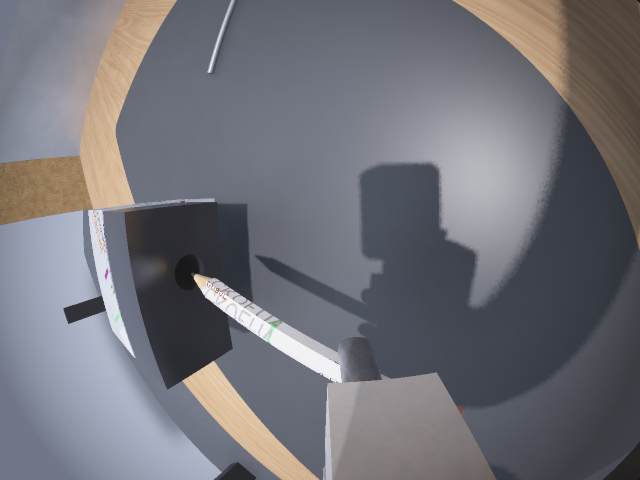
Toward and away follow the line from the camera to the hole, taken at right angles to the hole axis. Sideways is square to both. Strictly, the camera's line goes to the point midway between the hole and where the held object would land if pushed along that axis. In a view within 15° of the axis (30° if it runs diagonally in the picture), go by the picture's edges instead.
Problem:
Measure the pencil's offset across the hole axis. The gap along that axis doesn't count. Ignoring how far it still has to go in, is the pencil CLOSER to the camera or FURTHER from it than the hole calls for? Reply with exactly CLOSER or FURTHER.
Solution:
CLOSER

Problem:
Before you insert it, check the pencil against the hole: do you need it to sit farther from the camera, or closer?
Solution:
Farther

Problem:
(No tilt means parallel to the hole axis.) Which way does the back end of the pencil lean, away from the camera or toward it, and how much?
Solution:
Away from the camera, 9 degrees.

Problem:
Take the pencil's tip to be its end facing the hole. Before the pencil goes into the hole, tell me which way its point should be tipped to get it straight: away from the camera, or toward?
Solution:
Away

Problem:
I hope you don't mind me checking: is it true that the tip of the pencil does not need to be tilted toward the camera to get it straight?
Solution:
Yes

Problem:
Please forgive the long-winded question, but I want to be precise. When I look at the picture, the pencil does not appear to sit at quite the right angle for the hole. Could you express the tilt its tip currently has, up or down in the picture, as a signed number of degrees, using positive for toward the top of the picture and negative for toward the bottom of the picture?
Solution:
+13°

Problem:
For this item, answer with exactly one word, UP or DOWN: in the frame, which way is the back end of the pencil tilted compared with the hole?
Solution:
DOWN

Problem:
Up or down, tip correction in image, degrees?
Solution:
Down 13°
